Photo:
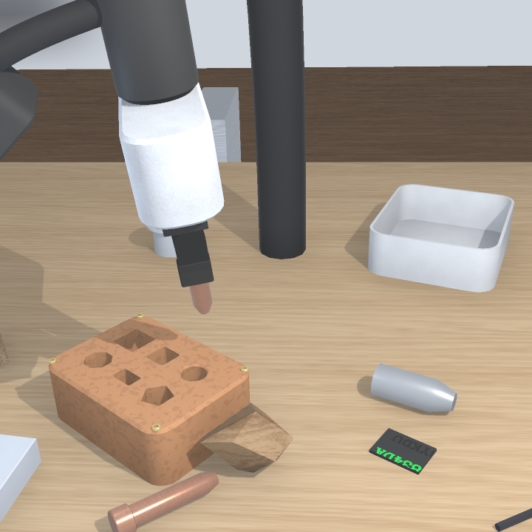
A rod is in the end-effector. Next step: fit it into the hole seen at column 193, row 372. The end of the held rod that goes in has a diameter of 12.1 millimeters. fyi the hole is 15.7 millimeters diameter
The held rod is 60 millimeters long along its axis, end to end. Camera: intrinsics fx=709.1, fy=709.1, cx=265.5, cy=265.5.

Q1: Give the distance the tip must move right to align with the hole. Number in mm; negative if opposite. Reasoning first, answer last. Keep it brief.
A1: Tip at (204, 309), hole at (193, 372)
Gap along the axis ≈ 33.2 mm
Pushed straight in, it lands at (207, 355)
Its miss has a component of 14.7 px right
Scale that way ≈ 1.63 px/mm
Offset = 14.7 / 1.63 = 9.0 mm
Answer: -9.0

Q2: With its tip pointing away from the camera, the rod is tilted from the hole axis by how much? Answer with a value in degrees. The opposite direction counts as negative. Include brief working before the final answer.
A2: Tip at (204, 309)
20 mm back along its center line: (199, 287)
If it were straight, that would be at (202, 280)
The difference has a component of 4.6 px towards the camera
At about 0.8 px/mm, that's 4.6 / 0.8 = 5.7 mm
Its tail end leans asin(5.7 / 20) = 17° that way, so its tip points away from the camera
Answer: 17

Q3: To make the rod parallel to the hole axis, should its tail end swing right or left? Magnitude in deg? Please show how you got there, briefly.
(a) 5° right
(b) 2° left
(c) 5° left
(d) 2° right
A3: Tip at (204, 309)
20 mm back along its center line: (199, 287)
If it were straight, that would be at (202, 280)
The difference has a component of 3.2 px left
At about 1.7 px/mm, that's 3.2 / 1.7 = 1.9 mm
Its tail end leans asin(1.9 / 20) = 5° that way, so its tip points right
Answer: a

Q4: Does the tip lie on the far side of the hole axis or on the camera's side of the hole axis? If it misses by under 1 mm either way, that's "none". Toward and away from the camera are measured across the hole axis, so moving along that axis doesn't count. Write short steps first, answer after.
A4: Tip at (204, 309), hole at (193, 372)
Gap along the axis ≈ 33.2 mm
Pushed straight in, it lands at (207, 355)
Its miss has a component of 16.0 px away from the camera
Scale that way ≈ 0.93 px/mm
Offset = 16.0 / 0.93 = 17.2 mm
Answer: Far side

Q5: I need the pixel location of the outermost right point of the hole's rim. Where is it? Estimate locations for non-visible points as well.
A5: (206, 371)

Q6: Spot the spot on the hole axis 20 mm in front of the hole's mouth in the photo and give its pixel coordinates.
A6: (191, 344)

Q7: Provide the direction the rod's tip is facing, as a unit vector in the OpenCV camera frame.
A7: [0.07, 0.71, 0.70]

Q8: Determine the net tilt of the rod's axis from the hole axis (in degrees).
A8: 18°
